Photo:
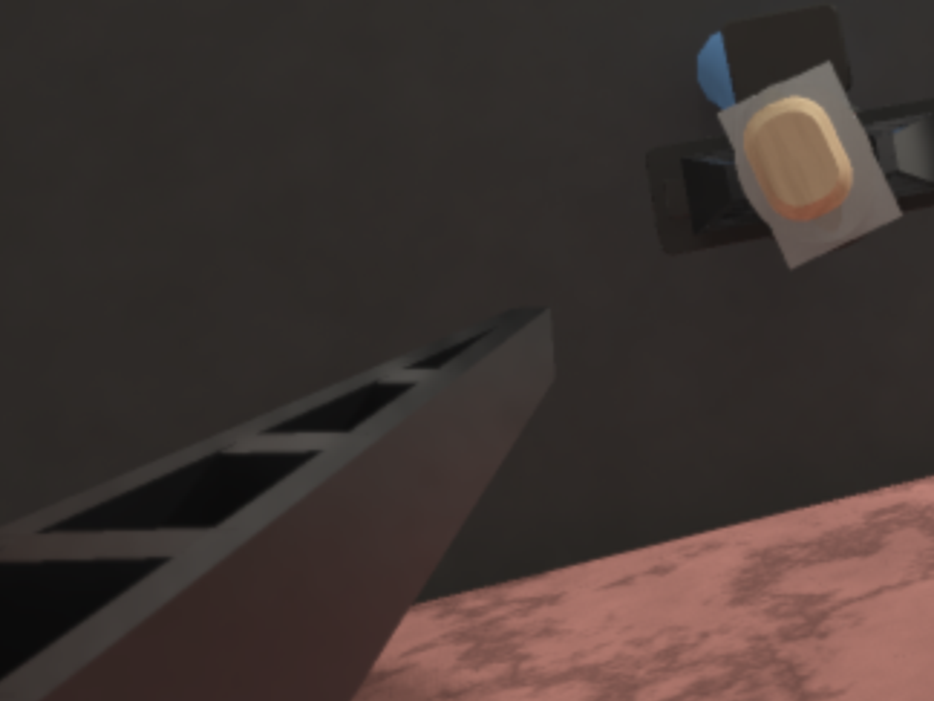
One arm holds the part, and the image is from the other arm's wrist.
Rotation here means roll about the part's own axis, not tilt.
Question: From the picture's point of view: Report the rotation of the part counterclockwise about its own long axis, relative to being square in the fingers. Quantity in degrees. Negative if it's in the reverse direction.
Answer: 15.0
